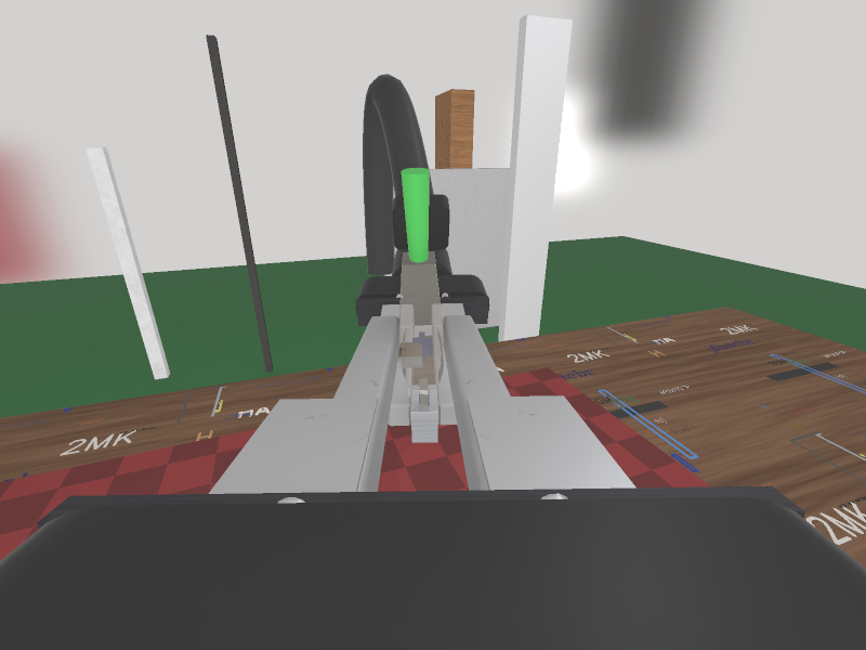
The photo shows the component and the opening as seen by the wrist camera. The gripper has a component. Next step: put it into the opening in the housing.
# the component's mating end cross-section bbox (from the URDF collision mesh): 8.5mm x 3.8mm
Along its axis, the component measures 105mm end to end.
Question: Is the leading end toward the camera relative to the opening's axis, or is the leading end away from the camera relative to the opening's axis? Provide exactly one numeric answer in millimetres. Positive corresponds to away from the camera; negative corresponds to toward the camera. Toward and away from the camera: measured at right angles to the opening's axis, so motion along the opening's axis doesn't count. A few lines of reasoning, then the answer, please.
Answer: Leading end at [424, 405], opening at [424, 397]
Gap along the axis ≈ 0.5 mm
Pushed straight in, it lands at [424, 406]
Its miss has a component of 8.8 px toward the camera
Scale that way ≈ 1.61 px/mm
Offset = 8.8 / 1.61 = 5.5 mm
Answer: -5.5

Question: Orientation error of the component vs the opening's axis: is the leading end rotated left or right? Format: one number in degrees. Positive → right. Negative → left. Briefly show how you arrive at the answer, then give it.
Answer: Leading end at [424, 405]
50 mm back along its center line: [420, 313]
If it were straight, that would be at [422, 320]
The difference has a component of 1.6 px left
At about 2.51 px/mm, that's 1.6 / 2.51 = 0.6 mm
Its tail end leans asin(0.6 / 50) = 1° that way, so its leading end points right
Answer: 1

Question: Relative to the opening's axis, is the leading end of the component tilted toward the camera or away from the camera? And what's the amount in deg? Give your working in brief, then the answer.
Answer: If it were straight, the component would be seen about 41° from end-on
It's seen about 47° from end-on
Its tail end leans 47 - 41 = 6° away from the camera, so its leading end points toward the camera
Answer: toward, 6°
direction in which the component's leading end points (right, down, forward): [0.03, 0.86, 0.51]
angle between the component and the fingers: 74°
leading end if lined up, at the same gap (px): [424, 397]
